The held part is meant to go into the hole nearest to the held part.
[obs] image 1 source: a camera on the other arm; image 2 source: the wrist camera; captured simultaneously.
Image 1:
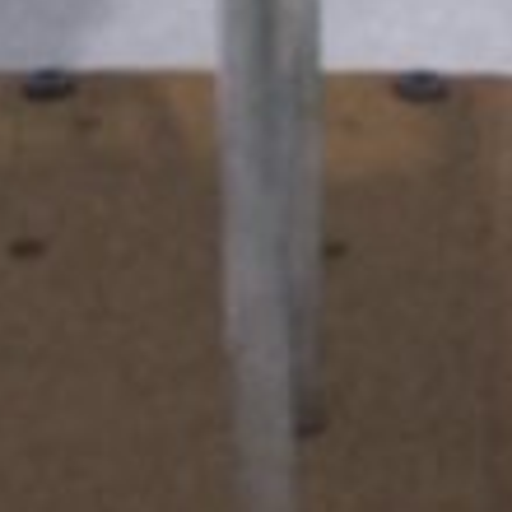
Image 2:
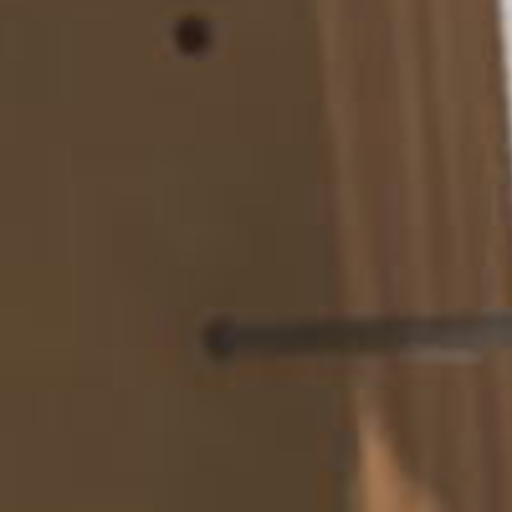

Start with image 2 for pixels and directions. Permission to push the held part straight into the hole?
Not yet. Roll the held part 9.1° anticlockwise, as seen from its rear end. Then push it straight in.
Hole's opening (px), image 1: x=303, y=423
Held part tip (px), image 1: x=303, y=421
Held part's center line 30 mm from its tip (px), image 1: x=296, y=19
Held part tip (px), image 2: x=224, y=339
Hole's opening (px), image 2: x=224, y=338
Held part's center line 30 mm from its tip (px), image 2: x=419, y=334
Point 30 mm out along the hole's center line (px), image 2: x=419, y=333
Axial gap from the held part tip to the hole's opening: 0.2 mm
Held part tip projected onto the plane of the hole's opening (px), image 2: x=223, y=339
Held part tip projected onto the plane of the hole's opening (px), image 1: x=303, y=423
